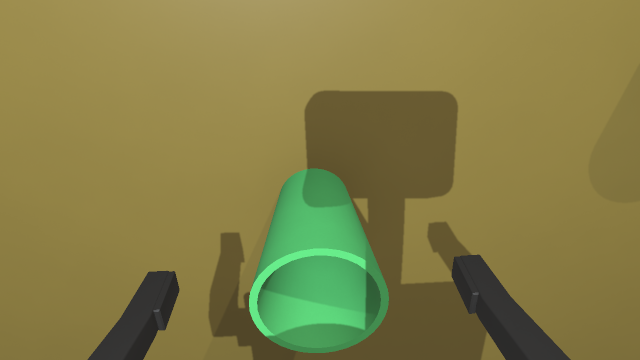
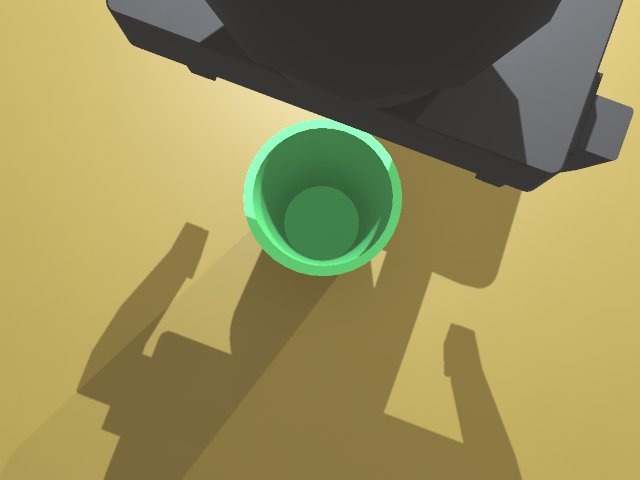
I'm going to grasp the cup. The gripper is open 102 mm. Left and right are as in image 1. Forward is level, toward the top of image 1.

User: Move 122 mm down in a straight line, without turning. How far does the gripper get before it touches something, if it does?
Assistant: About 103 mm
